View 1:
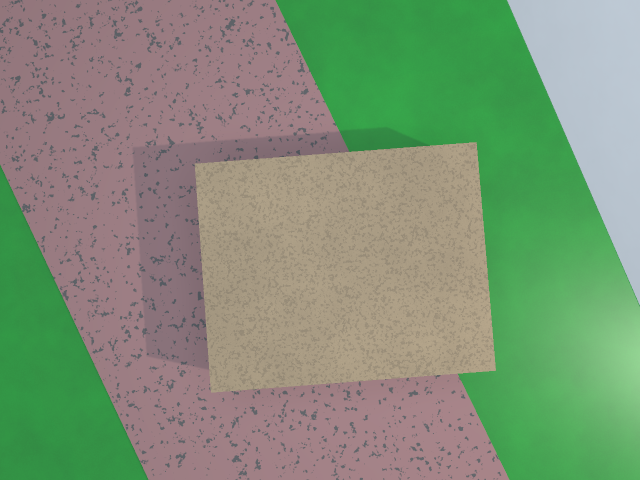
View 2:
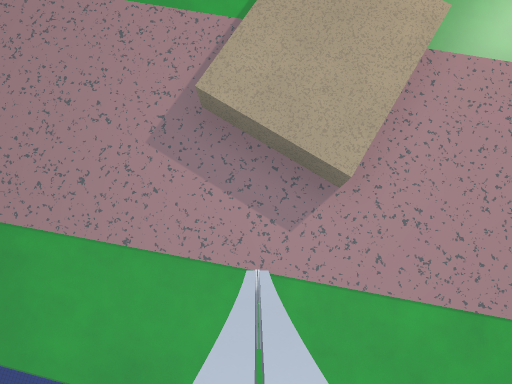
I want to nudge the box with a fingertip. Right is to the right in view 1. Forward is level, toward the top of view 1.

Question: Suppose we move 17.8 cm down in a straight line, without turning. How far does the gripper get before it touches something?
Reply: About 16.5 cm
